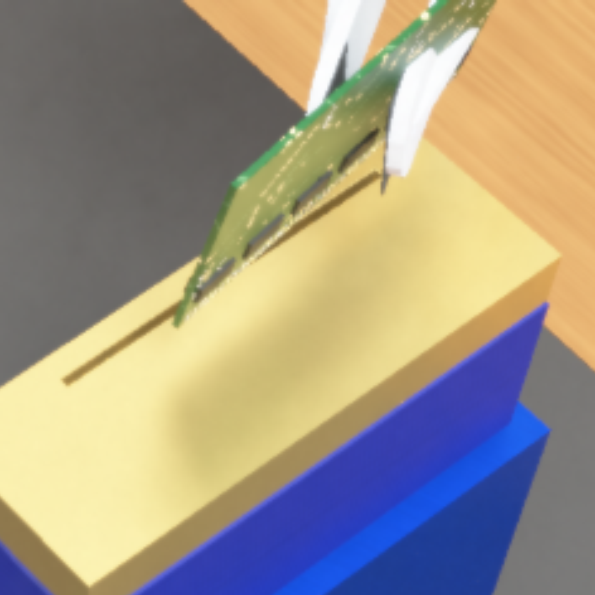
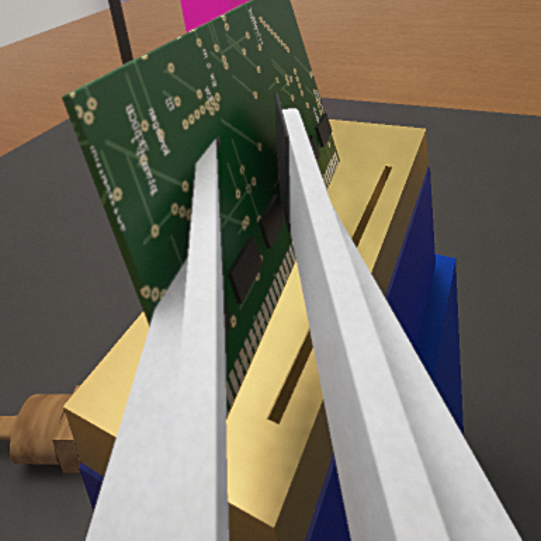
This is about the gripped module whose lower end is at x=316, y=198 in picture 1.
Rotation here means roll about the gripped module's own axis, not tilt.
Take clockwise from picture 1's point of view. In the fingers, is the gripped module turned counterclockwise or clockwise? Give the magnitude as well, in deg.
26° clockwise
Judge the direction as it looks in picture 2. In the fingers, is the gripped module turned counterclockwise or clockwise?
clockwise
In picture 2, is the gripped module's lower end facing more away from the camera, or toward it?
away
